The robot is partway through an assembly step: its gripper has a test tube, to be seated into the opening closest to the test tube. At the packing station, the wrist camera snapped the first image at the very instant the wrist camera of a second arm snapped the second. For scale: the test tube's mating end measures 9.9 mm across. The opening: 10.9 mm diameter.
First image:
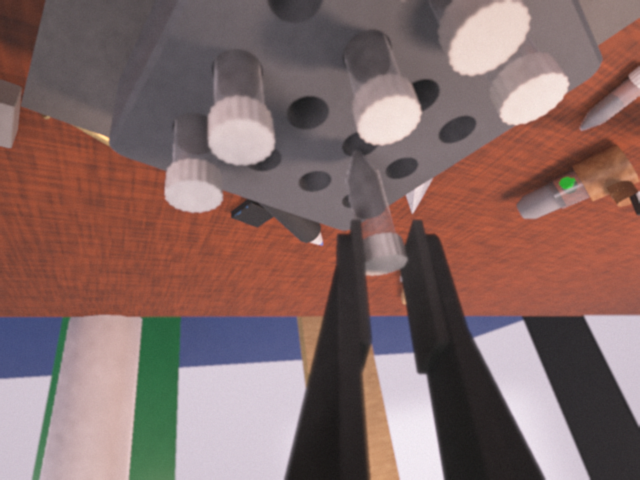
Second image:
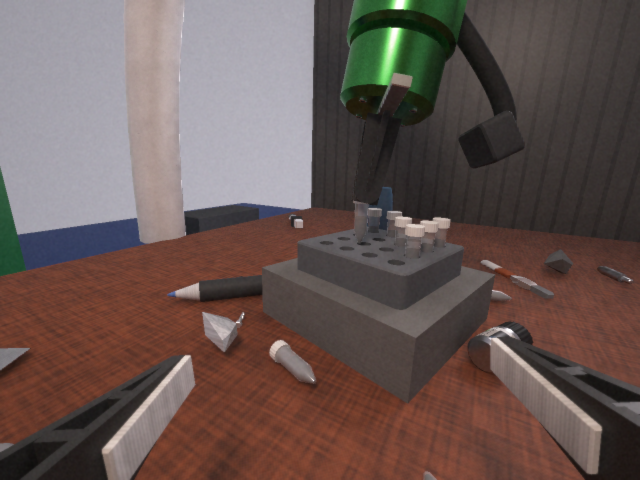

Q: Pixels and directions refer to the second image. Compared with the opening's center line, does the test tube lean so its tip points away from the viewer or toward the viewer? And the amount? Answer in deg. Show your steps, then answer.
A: If it were straight, the test tube would be seen about 75° from end-on
It's seen about 75° from end-on
Its back end leans 75 - 75 = 0°
=> 0°

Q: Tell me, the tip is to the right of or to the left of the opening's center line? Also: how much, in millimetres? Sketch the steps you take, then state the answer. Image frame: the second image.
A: Tip at (359, 243), opening at (363, 243)
Gap along the axis ≈ 0.2 mm
Pushed straight in, it lands at (359, 243)
Its miss has a component of 4.5 px to the left
Scale that way ≈ 1.31 px/mm
Offset = 4.5 / 1.31 = 3.4 mm
=> 3.4 mm left

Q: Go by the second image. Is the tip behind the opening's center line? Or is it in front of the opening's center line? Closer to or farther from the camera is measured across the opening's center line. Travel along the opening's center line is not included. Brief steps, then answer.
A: The second image: tip at (359, 243), opening at (363, 243)
The first image: tip at (356, 153), opening at (360, 144)
Let g be the gap along the axis, d the offset away from the second image's camera, and s the offset to the right in the second image
s ≈ -3.4 mm
In the second image it looks 0.3 mm out along the axis: 0.97 g + 0.26 d = 0.3
In the first image it looks -1.9 mm across the axis (right is positive): -0.93 d + 0.36 s = -1.9
Solving: g = 0.1 mm, d = 0.7 mm
=> Behind
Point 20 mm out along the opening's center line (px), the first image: (375, 201)
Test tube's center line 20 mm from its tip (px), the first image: (370, 209)
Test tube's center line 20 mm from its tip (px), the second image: (360, 217)
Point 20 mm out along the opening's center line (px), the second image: (365, 218)
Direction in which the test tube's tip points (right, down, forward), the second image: [-0.02, 0.97, 0.25]
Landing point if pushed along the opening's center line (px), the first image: (356, 152)

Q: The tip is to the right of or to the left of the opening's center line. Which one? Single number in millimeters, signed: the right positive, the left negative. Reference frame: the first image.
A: -1.8

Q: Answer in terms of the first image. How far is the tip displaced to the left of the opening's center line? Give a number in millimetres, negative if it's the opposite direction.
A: 1.8
